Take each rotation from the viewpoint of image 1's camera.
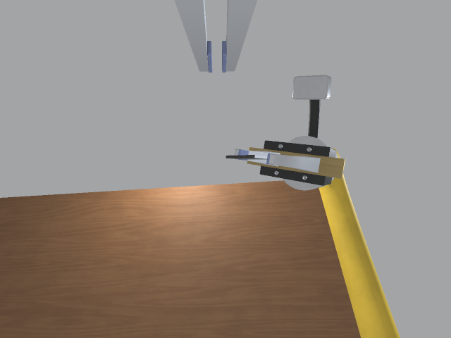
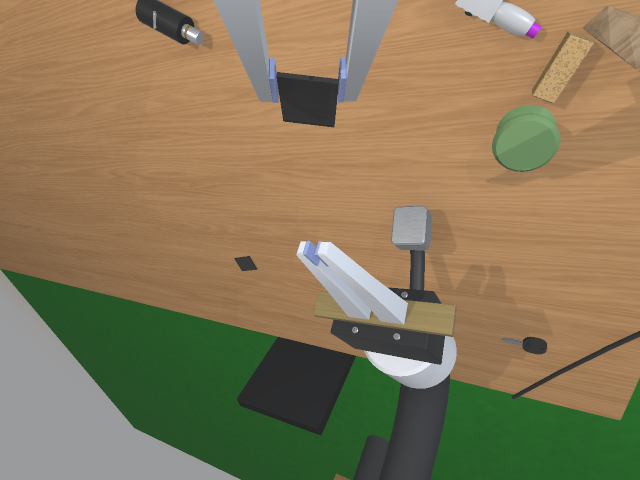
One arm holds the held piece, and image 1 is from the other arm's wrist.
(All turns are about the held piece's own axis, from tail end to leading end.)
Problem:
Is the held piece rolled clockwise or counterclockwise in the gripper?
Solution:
counterclockwise

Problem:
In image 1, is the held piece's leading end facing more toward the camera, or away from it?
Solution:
toward
